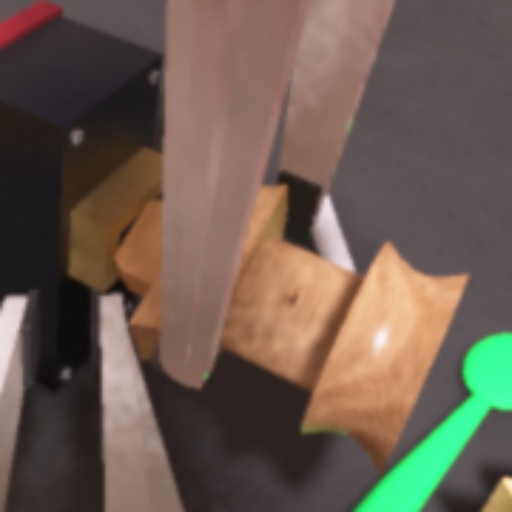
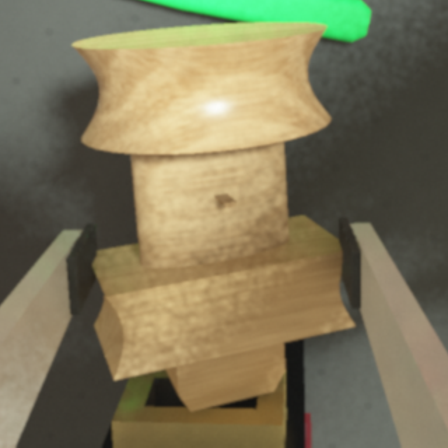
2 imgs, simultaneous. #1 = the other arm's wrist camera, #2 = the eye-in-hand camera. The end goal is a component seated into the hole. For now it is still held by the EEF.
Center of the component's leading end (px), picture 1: (133, 237)
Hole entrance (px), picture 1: (142, 226)
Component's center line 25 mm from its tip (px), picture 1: (206, 271)
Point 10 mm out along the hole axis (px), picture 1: (169, 239)
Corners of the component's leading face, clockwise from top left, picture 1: (149, 201), (152, 217), (118, 272), (113, 257)
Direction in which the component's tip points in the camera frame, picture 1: [-0.83, -0.37, 0.41]
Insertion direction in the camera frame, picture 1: [-0.81, -0.38, 0.44]
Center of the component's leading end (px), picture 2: (226, 390)
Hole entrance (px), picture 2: (203, 392)
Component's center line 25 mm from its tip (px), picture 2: (219, 296)
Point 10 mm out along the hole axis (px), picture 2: (201, 355)
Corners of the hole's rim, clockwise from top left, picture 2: (154, 377), (259, 379), (256, 409), (143, 406)
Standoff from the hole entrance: 0.5 mm
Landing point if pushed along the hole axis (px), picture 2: (226, 392)
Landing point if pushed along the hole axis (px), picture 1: (132, 236)
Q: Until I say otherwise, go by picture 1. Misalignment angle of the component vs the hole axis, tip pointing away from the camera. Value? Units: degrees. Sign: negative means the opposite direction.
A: -1
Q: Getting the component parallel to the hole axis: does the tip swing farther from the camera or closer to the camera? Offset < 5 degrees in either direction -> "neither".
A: neither
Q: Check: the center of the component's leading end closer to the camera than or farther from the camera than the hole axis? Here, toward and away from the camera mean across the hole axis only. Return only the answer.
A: Closer
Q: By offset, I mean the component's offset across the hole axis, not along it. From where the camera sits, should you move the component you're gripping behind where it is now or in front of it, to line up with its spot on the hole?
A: Behind
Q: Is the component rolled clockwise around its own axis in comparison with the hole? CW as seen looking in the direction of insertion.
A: No
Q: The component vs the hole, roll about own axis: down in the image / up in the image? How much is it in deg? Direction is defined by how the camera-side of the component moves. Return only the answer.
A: 23 degrees down
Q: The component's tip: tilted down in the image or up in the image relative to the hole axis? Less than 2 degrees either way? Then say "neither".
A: neither
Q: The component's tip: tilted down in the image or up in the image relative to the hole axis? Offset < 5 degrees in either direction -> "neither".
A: neither
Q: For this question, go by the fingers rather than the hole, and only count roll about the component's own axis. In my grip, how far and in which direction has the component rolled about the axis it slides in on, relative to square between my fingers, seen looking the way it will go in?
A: 19° counterclockwise
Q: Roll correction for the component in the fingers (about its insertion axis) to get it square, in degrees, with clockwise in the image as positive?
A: 19°
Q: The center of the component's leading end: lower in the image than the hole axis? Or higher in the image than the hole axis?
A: Lower
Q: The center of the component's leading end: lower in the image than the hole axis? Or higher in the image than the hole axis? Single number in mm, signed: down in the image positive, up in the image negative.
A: 4.1
